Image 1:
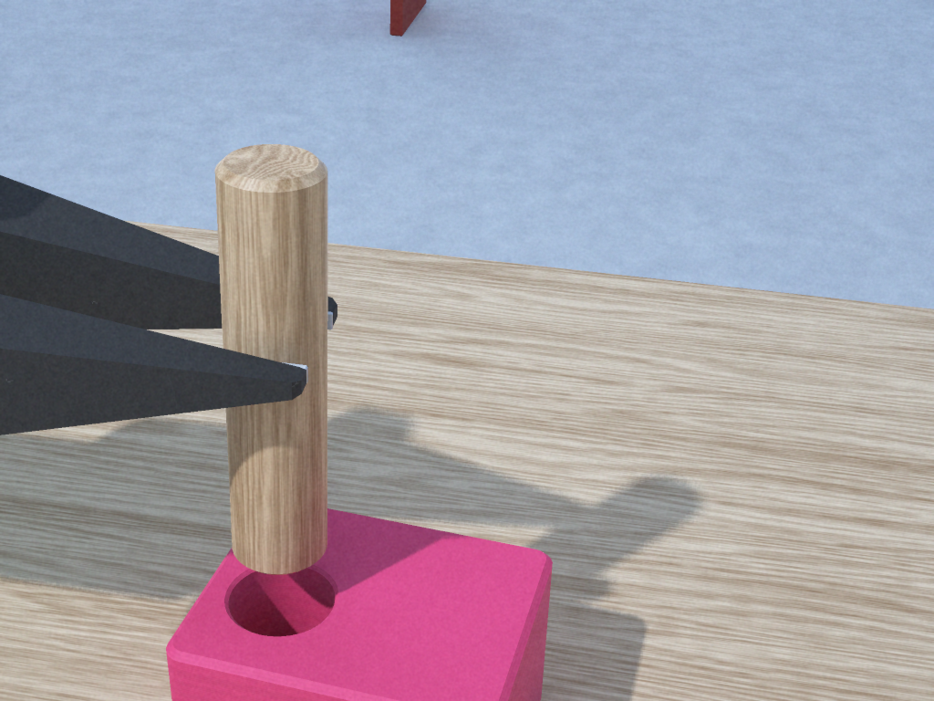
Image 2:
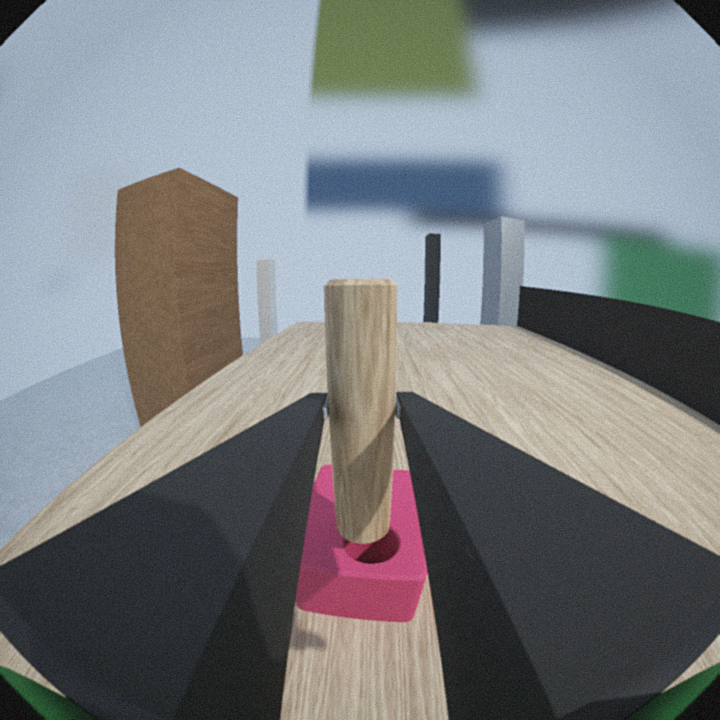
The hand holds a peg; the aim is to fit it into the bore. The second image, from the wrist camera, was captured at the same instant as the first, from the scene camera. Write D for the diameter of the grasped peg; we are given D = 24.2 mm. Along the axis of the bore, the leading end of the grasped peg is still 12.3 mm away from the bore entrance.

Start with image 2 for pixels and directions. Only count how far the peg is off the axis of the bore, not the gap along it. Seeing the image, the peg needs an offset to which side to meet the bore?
The right
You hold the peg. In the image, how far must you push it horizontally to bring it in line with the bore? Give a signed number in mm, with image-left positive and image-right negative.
-4.0 mm
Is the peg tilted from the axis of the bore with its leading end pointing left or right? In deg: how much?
Right, 0.8°
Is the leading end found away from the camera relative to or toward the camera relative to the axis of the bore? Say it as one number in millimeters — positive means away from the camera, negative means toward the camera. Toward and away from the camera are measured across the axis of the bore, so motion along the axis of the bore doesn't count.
-1.2
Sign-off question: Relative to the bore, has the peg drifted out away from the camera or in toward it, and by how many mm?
In toward the camera, 1.2 mm
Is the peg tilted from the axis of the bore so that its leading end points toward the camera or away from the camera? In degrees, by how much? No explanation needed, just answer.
Toward, 1.1°
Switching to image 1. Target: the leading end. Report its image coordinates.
(280, 549)
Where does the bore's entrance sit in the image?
(281, 596)
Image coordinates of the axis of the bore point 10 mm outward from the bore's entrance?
(280, 566)
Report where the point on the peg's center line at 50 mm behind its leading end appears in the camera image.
(276, 383)
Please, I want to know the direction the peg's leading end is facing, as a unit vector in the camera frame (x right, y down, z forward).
[-0.06, 0.86, 0.50]
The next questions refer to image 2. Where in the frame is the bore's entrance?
(371, 541)
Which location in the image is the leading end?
(362, 526)
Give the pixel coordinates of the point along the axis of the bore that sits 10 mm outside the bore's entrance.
(371, 528)
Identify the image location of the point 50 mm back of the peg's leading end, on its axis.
(362, 435)
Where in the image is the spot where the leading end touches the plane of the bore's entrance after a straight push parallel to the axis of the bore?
(362, 542)
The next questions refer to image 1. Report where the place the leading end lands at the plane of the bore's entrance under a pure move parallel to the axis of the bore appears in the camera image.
(282, 585)
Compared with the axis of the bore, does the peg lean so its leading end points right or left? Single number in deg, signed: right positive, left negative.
-1.3
